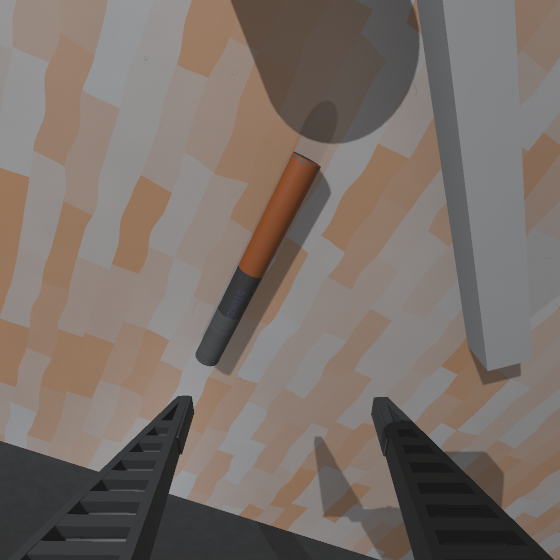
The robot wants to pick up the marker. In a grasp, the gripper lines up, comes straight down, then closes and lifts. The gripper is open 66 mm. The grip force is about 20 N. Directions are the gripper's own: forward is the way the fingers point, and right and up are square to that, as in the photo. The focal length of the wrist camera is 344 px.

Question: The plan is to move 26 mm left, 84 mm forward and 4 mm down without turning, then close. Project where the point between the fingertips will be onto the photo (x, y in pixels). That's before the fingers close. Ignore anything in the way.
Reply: (239, 300)

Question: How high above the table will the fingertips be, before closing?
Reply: 13 mm

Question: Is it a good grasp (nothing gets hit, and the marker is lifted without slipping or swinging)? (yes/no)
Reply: no
